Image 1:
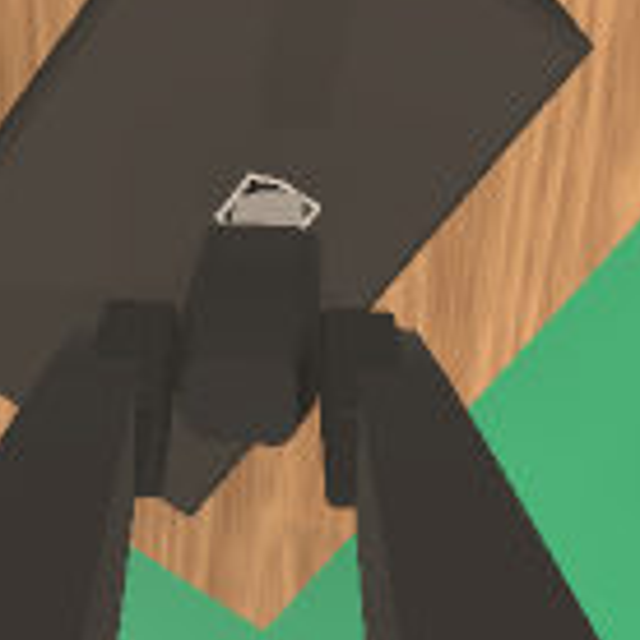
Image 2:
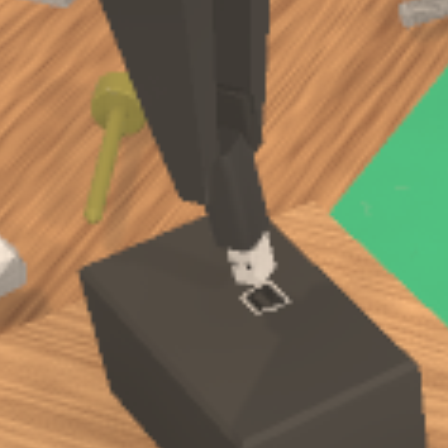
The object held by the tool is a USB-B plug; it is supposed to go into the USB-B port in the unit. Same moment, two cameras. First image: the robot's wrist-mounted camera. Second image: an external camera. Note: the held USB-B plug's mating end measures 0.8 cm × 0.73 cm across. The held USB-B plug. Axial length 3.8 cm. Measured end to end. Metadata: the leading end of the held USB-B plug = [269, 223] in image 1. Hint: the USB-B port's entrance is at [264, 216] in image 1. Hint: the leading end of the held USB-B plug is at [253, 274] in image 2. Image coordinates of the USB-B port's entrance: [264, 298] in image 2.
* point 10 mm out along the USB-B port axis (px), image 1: [263, 255]
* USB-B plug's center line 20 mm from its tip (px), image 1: [255, 304]
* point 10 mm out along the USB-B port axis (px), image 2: [258, 264]
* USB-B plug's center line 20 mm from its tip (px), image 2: [235, 206]
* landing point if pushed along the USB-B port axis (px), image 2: [257, 295]
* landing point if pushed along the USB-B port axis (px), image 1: [269, 200]

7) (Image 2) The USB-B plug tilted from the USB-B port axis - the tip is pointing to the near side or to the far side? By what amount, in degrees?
1.4° to the far side

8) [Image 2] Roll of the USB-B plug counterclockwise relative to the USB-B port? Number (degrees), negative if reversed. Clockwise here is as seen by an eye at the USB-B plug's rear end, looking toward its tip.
34.3

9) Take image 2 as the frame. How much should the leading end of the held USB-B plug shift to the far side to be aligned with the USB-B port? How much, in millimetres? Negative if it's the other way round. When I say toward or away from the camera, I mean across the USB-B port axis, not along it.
-2

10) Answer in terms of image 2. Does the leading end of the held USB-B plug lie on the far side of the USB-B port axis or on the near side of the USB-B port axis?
far side

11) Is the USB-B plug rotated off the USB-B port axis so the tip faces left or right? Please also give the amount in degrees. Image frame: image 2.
3.6° right

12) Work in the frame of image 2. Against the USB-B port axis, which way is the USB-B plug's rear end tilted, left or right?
left
